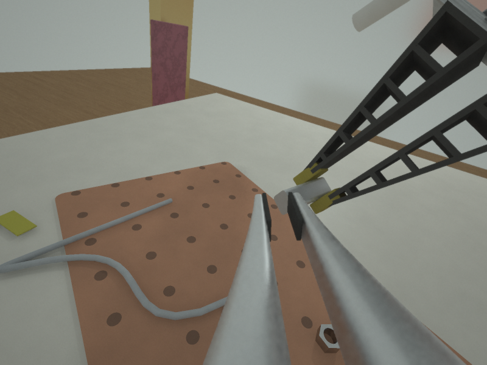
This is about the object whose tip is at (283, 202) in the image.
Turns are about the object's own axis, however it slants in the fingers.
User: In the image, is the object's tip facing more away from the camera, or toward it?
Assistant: Toward
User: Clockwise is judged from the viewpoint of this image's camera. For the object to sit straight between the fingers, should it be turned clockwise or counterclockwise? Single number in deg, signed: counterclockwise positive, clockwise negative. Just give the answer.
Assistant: 5
